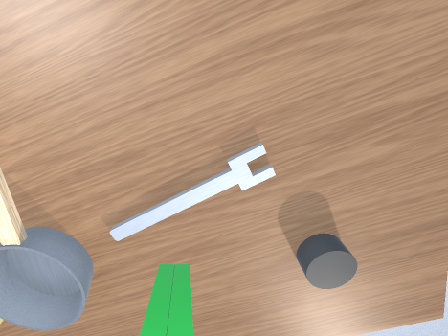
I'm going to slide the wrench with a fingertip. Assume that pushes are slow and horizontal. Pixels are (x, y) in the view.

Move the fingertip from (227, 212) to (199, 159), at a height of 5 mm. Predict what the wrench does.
It slides, and turns counterclockwise by about 25° (seen from above).
